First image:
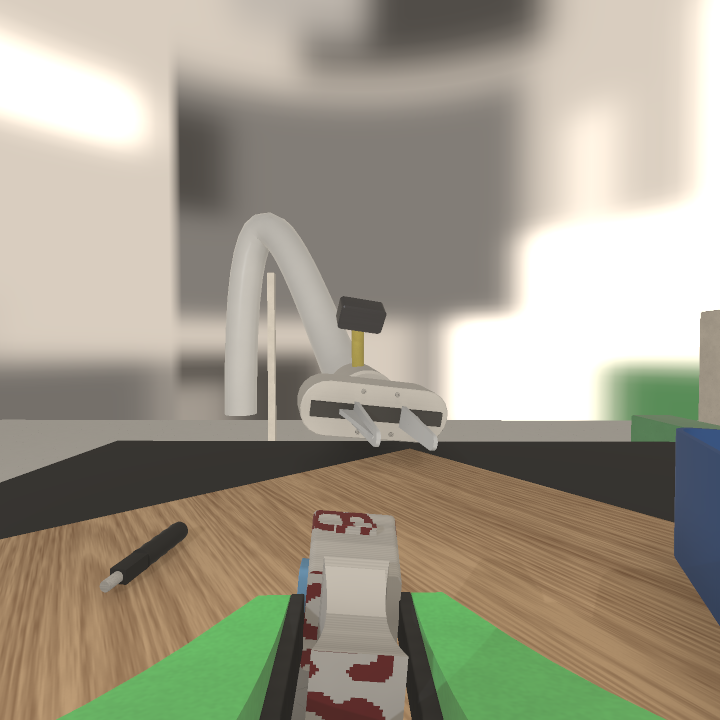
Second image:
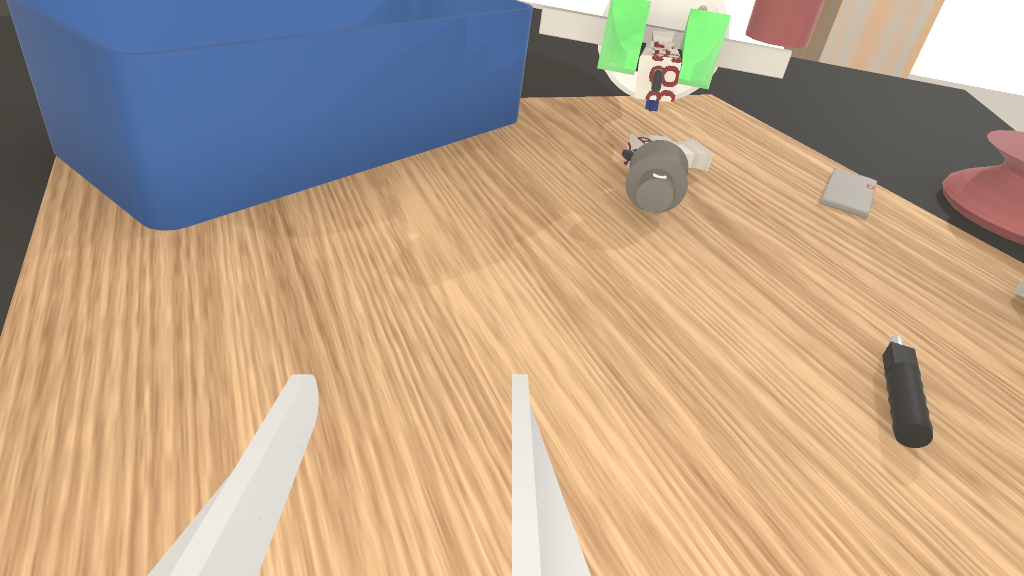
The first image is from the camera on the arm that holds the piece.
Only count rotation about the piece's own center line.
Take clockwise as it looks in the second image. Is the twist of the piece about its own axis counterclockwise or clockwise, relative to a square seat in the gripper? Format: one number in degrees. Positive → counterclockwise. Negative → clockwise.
5
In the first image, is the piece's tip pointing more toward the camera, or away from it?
away
